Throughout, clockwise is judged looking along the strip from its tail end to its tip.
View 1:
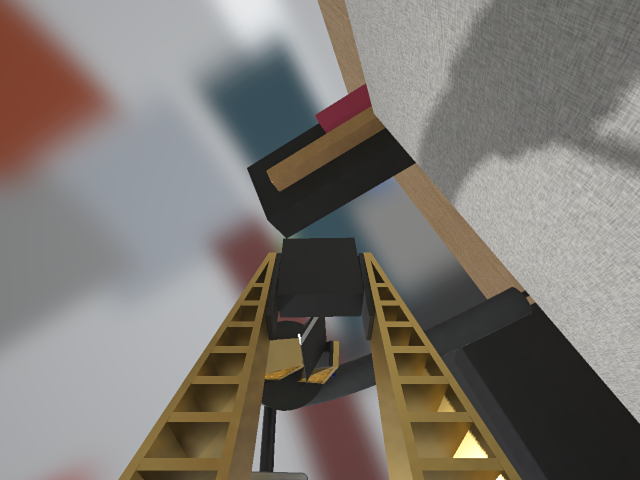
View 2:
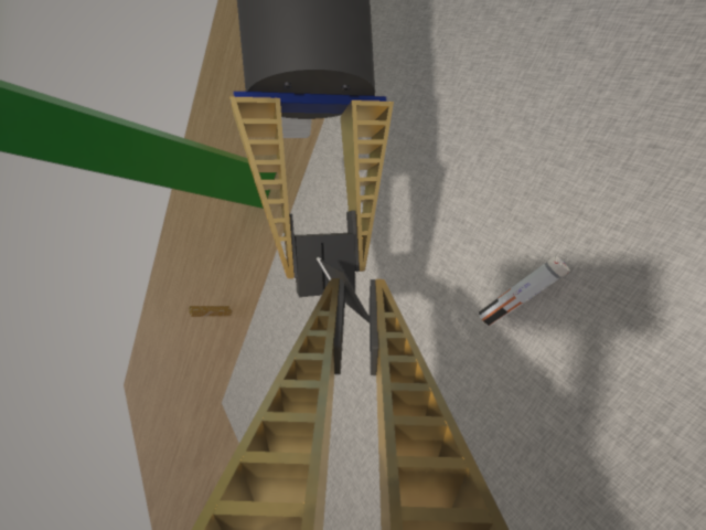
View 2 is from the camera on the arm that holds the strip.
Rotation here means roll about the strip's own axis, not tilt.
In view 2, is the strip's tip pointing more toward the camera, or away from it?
Away

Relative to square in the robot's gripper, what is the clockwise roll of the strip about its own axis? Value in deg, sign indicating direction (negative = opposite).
-31.2
